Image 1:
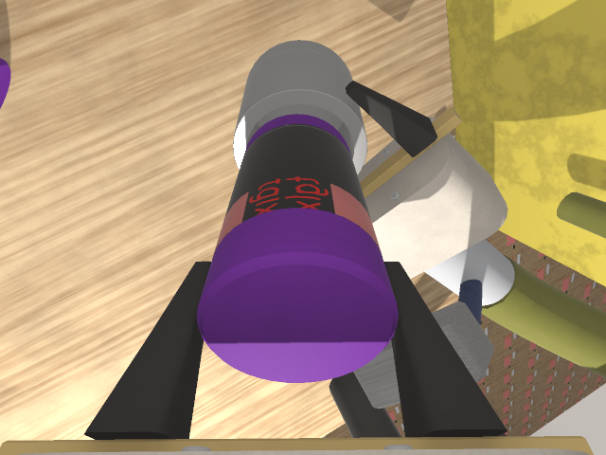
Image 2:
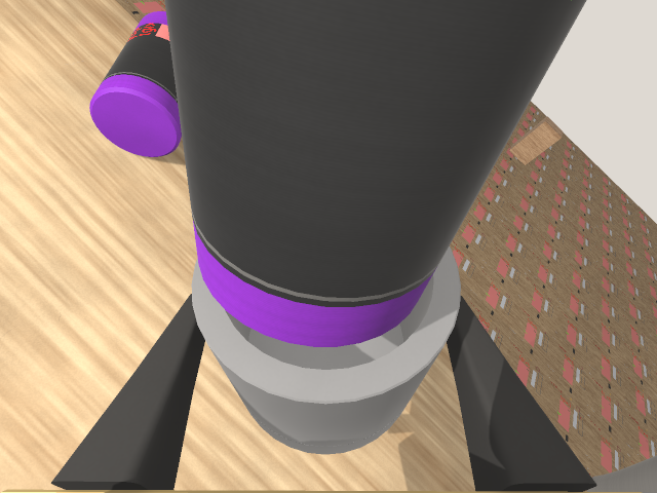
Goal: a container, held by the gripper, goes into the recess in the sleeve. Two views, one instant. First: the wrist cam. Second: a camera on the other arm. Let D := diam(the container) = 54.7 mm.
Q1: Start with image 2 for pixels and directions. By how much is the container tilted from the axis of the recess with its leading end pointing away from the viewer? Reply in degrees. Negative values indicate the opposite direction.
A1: -7
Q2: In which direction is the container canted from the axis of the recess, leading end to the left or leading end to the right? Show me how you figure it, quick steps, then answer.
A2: Leading end at (314, 252)
50 mm back along its center line: (359, 26)
If it were straight, that would be at (306, 35)
The difference has a component of 53.7 px to the right
At about 6.78 px/mm, that's 53.7 / 6.78 = 7.9 mm
Its tail end leans asin(7.9 / 50) = 9° that way, so its leading end points to the left
So: left
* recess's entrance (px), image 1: (300, 154)
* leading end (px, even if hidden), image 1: (297, 166)
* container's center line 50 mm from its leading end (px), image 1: (297, 223)
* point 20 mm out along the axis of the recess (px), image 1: (300, 179)
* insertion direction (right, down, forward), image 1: [-0.01, -0.74, 0.67]
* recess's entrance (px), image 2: (326, 264)
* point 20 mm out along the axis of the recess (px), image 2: (327, 211)
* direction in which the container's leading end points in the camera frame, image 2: [-0.16, 0.70, 0.69]
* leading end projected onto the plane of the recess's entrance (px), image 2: (315, 266)
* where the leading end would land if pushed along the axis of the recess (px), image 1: (297, 159)
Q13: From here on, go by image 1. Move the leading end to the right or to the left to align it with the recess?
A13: right
